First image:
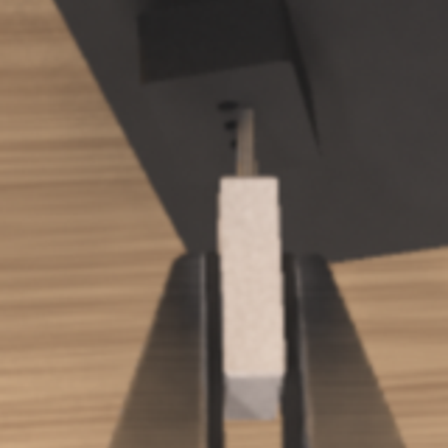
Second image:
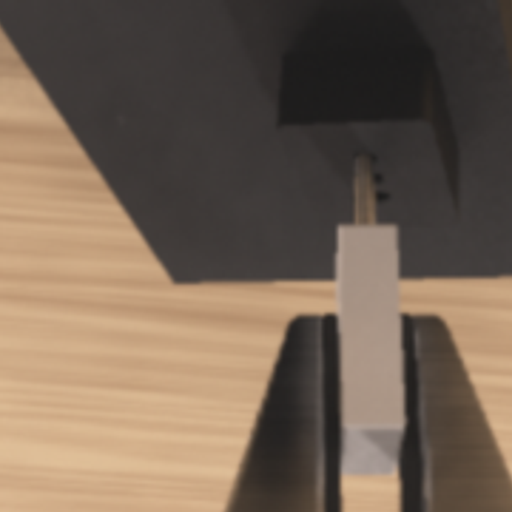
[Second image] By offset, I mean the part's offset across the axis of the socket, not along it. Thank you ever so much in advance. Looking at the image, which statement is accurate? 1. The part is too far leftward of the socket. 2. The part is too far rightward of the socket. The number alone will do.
1
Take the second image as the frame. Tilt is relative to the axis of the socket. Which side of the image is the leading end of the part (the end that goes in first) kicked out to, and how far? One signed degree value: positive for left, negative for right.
3.9°
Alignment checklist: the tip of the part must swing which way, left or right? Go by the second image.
right
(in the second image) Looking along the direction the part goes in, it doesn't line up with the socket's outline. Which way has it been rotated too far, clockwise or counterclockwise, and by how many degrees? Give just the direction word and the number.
clockwise 11.9
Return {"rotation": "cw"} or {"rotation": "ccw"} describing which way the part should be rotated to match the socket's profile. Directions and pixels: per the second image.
{"rotation": "ccw"}
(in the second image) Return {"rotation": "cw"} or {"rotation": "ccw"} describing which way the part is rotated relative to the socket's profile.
{"rotation": "cw"}
